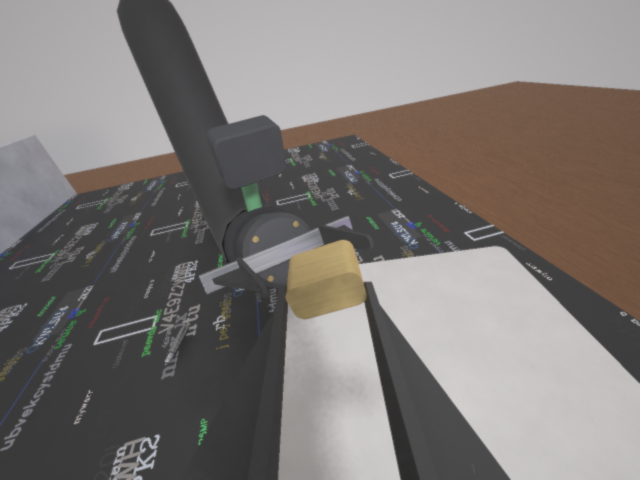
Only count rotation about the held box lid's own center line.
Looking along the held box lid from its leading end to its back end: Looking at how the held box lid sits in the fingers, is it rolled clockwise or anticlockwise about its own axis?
Clockwise
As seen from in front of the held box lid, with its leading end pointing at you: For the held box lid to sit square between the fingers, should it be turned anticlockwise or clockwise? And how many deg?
Anticlockwise, 18°
